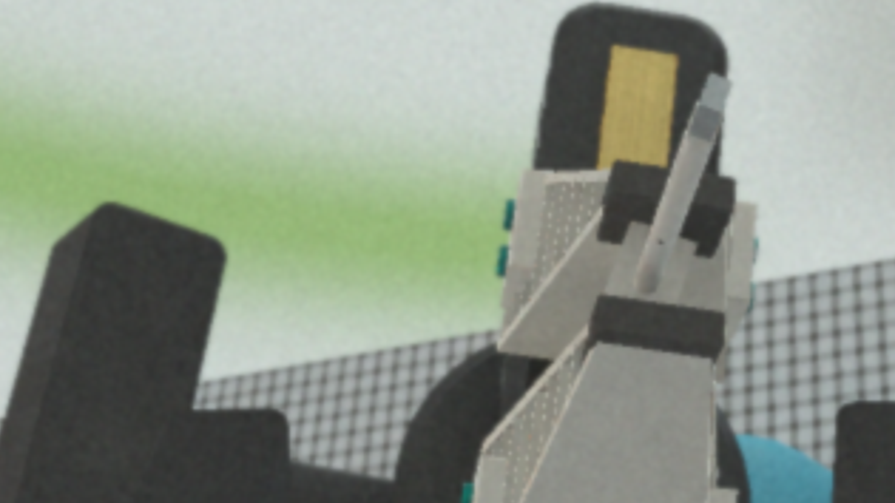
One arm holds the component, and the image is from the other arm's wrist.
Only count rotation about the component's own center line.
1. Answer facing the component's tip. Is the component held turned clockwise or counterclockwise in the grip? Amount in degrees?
13 degrees clockwise
